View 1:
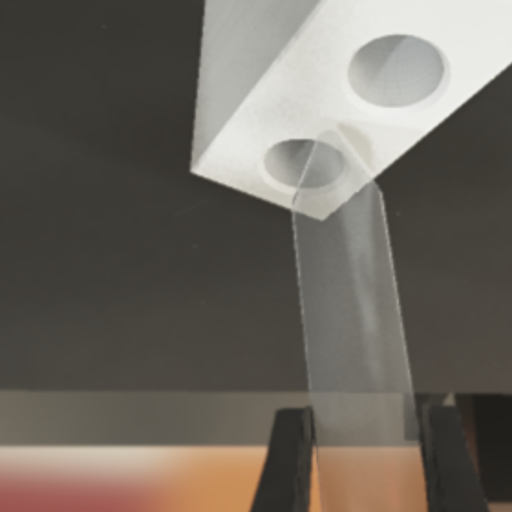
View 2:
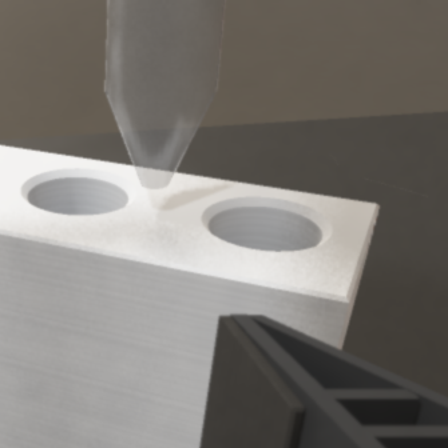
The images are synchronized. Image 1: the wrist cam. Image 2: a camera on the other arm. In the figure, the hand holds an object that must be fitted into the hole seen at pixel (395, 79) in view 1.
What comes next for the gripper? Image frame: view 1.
Tilt the object's back end 6° left, pivoting on its tip. Move the object 16.6 mm right and 11.2 mm toward the camera. Then push it straight in.
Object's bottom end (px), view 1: [328, 137]
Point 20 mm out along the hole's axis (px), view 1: [398, 148]
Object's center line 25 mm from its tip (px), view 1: [339, 222]
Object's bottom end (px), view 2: [154, 185]
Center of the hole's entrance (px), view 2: [78, 190]
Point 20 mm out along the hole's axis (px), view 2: [83, 103]
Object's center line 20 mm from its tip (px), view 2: [160, 87]
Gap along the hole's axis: 7.2 mm
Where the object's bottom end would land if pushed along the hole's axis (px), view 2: [151, 216]
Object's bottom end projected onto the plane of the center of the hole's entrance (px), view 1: [328, 114]
